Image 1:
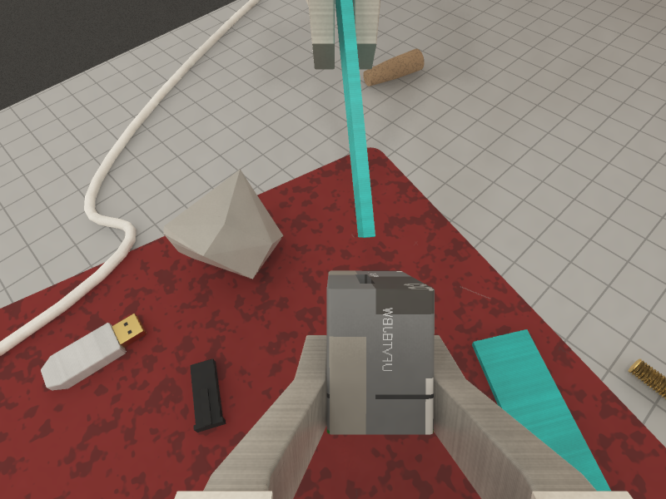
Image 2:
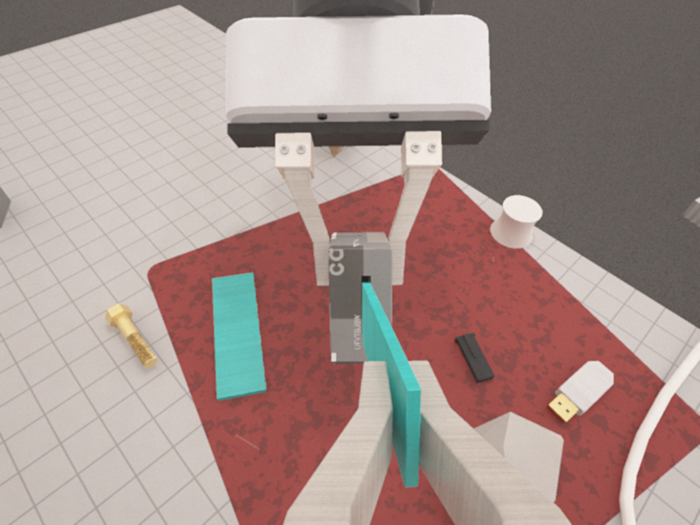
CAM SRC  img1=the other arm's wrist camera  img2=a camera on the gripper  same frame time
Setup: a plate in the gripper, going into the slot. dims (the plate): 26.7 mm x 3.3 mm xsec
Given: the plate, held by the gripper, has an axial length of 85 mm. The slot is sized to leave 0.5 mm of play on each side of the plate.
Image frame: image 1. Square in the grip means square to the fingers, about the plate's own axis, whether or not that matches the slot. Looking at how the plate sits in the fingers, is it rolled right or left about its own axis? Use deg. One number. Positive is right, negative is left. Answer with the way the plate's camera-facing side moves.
0.0

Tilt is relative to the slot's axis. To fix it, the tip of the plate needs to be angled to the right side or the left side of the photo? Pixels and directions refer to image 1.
It needs to be angled to the left side.

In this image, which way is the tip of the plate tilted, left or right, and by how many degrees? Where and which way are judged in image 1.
Right, 5.7 degrees

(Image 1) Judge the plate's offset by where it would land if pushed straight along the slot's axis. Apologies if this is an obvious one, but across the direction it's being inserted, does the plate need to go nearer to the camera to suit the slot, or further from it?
further

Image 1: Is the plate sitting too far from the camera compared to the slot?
No

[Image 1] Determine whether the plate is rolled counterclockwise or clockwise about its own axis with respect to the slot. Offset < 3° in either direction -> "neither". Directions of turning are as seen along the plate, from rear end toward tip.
neither

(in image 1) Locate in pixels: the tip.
(366, 237)

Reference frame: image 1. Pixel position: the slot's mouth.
(364, 278)

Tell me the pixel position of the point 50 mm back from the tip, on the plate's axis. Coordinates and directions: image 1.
(350, 76)

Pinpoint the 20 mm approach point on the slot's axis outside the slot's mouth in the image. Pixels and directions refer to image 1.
(364, 215)

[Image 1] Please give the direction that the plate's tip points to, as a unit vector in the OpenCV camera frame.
[0.10, 0.99, 0.03]

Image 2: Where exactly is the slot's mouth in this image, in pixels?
(366, 305)

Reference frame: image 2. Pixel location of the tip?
(366, 313)

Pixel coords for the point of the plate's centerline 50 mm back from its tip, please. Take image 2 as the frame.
(387, 370)

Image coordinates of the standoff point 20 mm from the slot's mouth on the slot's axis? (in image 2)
(367, 321)

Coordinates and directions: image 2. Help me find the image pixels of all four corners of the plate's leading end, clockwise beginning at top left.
(362, 283), (370, 282), (370, 342), (362, 342)

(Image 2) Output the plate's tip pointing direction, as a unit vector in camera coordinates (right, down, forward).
[-0.10, -0.25, 0.96]

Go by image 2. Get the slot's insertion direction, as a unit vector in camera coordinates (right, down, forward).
[0.00, -0.25, 0.97]

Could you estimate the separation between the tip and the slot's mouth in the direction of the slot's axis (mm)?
13.2 mm

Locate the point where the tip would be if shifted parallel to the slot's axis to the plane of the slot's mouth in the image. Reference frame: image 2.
(365, 302)

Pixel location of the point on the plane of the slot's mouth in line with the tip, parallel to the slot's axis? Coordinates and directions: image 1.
(365, 278)

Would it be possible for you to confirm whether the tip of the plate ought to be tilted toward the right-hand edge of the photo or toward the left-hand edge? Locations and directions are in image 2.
It ought to be tilted toward the right-hand edge.

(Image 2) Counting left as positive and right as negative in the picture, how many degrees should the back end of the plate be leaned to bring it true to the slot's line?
5.7°
